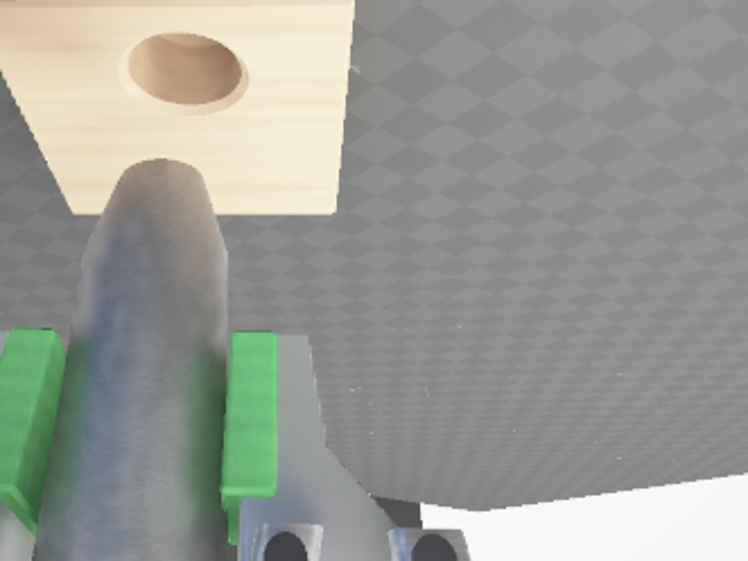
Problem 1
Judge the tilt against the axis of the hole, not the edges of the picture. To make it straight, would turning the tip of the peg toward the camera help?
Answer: Yes
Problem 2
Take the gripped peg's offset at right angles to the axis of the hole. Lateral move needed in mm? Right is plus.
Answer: 1.1 mm
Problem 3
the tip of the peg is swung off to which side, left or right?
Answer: left
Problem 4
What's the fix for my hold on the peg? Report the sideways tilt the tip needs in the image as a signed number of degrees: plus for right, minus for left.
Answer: 3°
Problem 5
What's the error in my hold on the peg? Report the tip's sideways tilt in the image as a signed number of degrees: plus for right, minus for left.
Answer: -3°
